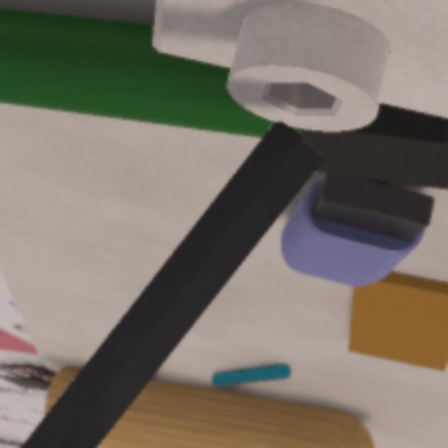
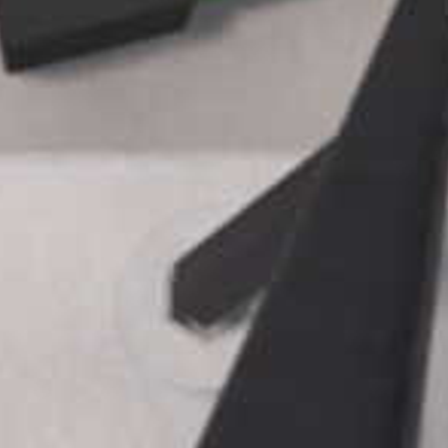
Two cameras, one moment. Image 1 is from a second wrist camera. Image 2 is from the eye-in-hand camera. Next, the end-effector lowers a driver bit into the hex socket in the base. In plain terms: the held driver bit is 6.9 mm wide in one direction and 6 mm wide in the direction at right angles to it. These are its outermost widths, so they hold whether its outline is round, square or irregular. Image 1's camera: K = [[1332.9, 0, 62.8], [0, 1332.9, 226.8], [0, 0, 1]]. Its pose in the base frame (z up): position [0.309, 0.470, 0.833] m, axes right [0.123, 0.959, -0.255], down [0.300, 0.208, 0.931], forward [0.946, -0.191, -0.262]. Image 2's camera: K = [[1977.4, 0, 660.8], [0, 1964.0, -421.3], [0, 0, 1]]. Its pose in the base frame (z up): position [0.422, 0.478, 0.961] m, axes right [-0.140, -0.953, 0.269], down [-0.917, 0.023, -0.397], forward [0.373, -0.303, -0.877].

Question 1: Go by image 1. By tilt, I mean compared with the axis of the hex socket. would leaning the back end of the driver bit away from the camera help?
no

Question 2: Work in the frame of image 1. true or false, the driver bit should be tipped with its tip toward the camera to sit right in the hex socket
false

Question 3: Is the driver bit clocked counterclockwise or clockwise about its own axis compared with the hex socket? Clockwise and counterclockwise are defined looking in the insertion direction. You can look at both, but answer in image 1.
Clockwise

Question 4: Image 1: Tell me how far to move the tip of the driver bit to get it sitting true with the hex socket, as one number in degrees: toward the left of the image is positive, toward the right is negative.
25°

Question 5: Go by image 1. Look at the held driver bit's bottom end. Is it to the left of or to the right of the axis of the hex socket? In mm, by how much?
0.8 mm right
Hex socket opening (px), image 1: [301, 99]
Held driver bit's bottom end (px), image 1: [301, 137]
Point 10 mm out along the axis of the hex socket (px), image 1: [280, 192]
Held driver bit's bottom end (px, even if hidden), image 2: [204, 289]
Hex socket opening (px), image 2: [211, 293]
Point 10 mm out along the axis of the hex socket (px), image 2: [219, 283]
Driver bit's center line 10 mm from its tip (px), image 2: [265, 243]
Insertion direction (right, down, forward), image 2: [-0.27, 0.40, 0.88]
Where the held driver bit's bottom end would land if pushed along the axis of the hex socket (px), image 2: [201, 293]
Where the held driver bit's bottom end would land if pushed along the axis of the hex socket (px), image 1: [309, 101]
